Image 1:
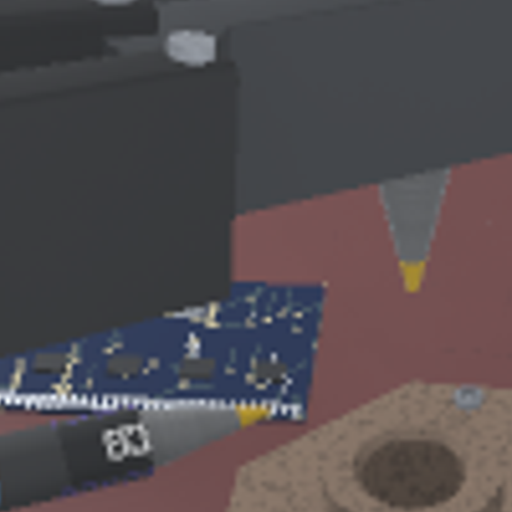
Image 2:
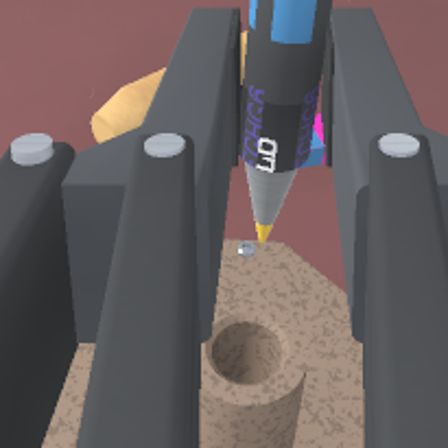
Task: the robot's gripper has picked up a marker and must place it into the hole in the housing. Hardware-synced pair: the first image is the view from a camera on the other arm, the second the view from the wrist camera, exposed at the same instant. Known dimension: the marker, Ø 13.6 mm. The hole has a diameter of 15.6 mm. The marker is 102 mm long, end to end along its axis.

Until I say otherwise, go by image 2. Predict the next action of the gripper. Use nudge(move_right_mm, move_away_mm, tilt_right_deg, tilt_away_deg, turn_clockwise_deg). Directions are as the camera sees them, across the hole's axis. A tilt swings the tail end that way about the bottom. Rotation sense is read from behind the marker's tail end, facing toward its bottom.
nudge(-0.3, -0.1, 0, 0, 0)
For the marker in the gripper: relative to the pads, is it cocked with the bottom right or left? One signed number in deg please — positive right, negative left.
-6
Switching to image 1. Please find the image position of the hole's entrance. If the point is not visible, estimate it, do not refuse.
(413, 466)
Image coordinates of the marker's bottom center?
(412, 290)
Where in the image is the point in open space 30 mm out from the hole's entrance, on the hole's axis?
(411, 306)
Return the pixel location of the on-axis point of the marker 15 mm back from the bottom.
(412, 198)
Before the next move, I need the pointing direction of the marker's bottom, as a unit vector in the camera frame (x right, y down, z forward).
[-0.05, 0.71, 0.70]
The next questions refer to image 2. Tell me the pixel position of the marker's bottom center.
(262, 239)
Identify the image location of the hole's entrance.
(247, 347)
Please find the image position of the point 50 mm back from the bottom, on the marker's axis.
(288, 27)
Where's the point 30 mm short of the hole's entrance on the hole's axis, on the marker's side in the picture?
(259, 250)
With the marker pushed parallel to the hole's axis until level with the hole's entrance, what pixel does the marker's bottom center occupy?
(249, 347)
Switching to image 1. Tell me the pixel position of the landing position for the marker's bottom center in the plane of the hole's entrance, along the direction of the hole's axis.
(415, 467)
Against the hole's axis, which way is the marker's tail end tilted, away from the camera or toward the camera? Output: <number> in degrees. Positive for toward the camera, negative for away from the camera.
0
